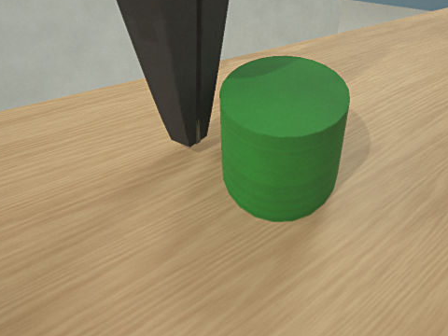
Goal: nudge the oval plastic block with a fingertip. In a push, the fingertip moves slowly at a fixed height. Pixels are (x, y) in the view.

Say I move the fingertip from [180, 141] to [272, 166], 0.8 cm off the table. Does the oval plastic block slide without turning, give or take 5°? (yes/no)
no
